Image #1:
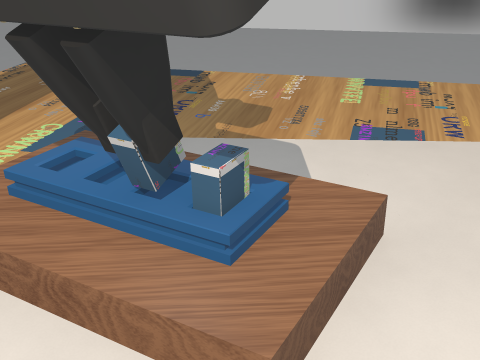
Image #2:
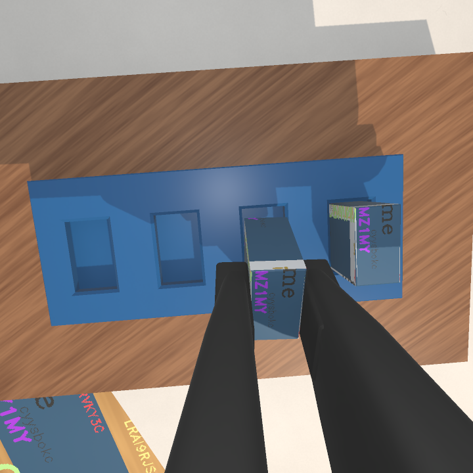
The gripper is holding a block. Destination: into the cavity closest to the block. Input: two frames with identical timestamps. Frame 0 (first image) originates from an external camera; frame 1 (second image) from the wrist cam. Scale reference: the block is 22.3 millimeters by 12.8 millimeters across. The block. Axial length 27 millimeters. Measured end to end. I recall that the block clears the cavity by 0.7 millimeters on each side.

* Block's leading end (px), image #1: (159, 171)
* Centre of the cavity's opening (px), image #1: (164, 183)
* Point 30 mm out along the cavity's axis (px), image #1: (158, 116)
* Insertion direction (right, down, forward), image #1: [0.02, 0.90, 0.43]
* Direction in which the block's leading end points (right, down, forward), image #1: [0.23, 0.71, 0.67]
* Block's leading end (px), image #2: (264, 248)
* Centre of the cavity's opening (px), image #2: (265, 243)
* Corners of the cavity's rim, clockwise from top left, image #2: (241, 209), (285, 205), (288, 276), (246, 279)
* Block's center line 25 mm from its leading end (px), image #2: (275, 301)
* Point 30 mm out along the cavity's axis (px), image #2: (281, 263)
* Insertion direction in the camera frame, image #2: [-0.03, -0.15, 0.99]
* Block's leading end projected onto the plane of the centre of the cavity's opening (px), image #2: (262, 245)
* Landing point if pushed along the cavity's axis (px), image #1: (161, 183)
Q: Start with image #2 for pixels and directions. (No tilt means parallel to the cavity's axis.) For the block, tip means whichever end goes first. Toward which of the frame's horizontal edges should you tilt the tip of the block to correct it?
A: Toward the bottom edge
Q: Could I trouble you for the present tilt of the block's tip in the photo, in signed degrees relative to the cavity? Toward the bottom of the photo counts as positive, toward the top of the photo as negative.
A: -21°
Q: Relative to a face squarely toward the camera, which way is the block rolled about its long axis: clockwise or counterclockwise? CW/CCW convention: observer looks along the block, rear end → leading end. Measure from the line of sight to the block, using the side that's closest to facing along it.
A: Clockwise
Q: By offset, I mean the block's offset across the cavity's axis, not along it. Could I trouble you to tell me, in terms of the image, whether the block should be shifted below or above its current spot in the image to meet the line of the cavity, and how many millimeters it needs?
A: Above, 0.9 mm
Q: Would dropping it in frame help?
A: No
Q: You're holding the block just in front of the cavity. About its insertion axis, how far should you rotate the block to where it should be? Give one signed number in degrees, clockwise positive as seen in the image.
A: -2°
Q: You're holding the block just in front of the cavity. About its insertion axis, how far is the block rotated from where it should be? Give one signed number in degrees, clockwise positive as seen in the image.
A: +2°
